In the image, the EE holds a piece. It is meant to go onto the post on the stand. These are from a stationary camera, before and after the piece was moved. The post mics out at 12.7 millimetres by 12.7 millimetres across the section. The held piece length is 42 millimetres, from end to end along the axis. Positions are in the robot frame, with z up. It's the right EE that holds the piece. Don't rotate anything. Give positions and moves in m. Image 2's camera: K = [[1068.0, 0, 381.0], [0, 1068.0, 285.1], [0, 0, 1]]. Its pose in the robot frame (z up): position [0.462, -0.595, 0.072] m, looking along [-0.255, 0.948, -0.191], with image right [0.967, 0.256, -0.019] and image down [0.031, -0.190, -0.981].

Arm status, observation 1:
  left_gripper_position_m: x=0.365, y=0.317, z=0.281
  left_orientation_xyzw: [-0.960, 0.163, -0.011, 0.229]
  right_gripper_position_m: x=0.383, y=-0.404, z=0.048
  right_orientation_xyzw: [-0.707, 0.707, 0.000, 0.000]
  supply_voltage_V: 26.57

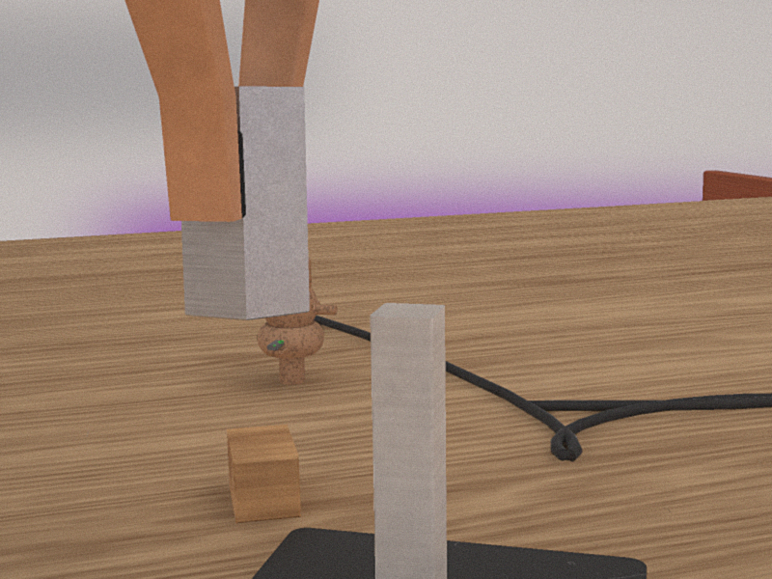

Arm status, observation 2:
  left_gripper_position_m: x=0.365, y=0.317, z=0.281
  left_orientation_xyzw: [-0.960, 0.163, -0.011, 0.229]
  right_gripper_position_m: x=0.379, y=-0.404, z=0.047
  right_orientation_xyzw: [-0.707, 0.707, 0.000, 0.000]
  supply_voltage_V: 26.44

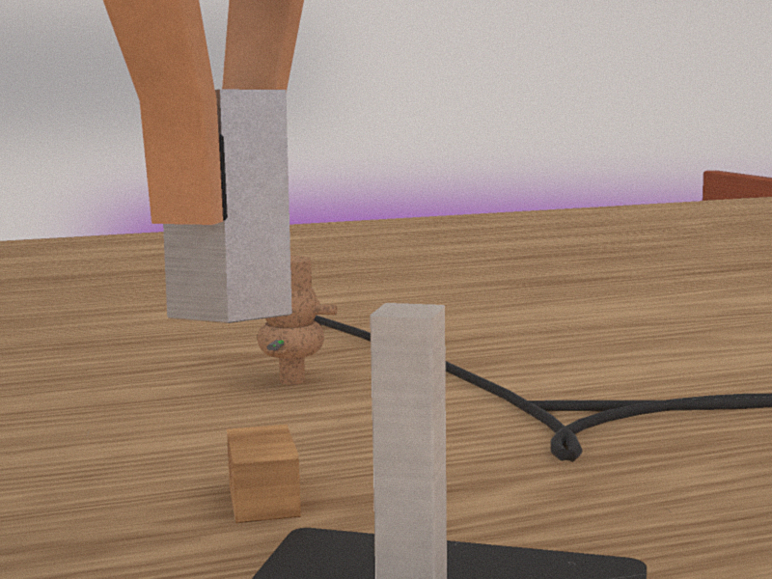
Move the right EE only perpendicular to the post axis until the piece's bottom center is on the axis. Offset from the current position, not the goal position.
x=0.032, y=0.013, z=0.000
